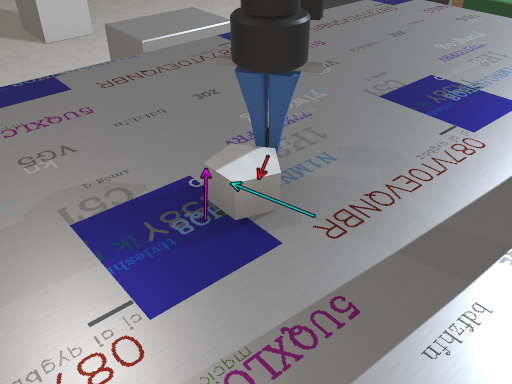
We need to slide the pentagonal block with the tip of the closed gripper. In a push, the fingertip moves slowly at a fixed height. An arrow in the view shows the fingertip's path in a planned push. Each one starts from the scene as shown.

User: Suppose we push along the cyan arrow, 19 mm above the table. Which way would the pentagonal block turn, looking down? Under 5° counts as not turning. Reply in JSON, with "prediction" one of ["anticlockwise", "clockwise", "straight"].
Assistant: {"prediction": "clockwise"}

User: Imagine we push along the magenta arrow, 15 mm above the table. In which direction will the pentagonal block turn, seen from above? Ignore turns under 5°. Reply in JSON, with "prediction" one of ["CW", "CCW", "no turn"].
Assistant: {"prediction": "CW"}
